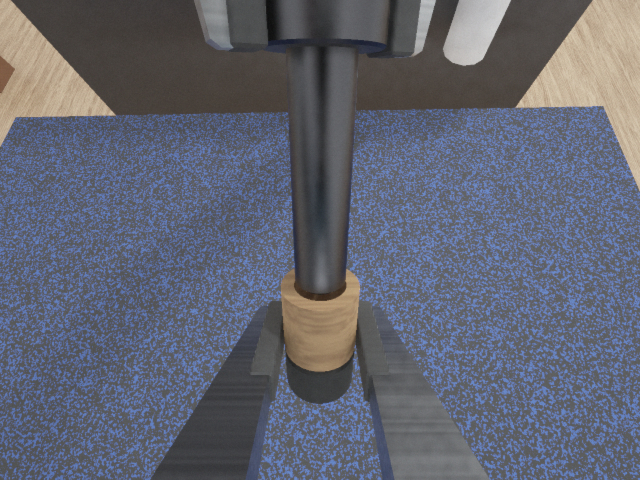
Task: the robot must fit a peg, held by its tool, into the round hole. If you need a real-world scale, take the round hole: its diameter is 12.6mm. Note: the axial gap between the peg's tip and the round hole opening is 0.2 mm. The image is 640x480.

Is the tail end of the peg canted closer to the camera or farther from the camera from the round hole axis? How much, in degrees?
0°
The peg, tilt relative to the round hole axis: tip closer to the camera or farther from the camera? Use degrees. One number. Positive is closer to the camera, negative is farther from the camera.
0
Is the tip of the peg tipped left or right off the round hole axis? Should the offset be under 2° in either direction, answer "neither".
neither
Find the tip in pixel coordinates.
(320, 283)
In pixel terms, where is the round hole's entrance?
(320, 283)
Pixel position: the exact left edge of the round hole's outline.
(294, 283)
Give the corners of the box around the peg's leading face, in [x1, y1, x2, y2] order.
[302, 273, 338, 294]
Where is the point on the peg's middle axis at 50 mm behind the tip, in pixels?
(322, 29)
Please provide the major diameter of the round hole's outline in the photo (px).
52 px
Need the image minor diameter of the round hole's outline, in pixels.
32 px
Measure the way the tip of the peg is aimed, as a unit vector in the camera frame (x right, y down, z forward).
[-0.01, 0.88, 0.47]
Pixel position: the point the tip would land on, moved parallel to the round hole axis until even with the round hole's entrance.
(320, 283)
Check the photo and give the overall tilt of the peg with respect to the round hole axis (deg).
0°
